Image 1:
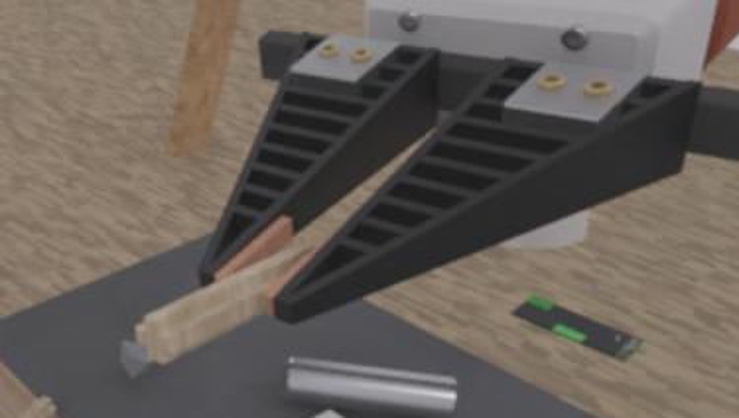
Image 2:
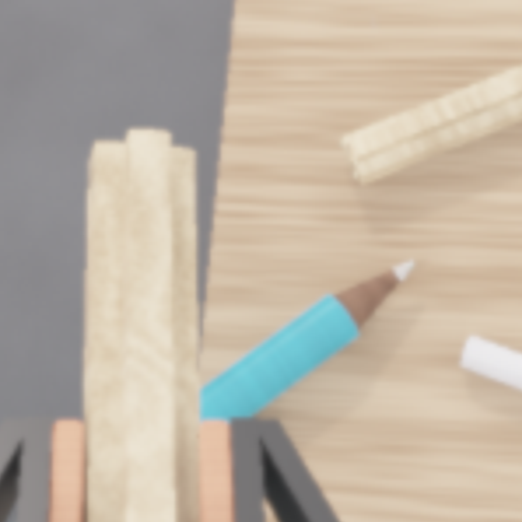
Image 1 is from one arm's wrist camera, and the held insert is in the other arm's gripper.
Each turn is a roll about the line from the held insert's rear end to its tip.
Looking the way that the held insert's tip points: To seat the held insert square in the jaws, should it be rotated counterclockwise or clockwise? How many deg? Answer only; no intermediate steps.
10 deg counterclockwise

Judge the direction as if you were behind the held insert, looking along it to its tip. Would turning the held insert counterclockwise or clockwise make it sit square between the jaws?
counterclockwise
